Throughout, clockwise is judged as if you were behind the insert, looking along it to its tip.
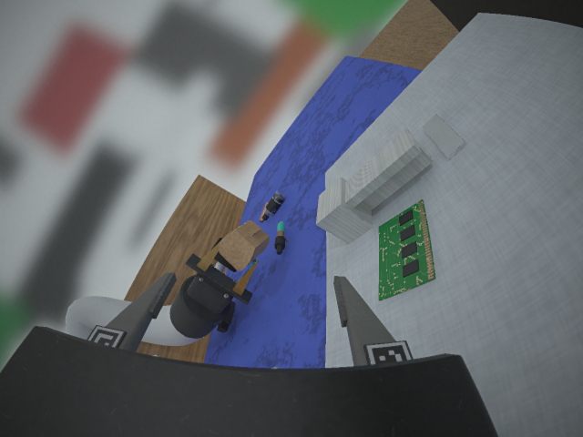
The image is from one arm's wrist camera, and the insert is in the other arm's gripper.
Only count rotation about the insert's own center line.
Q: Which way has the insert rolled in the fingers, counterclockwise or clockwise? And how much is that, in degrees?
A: Counterclockwise, 14°

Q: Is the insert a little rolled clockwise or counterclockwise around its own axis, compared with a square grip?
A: Counterclockwise
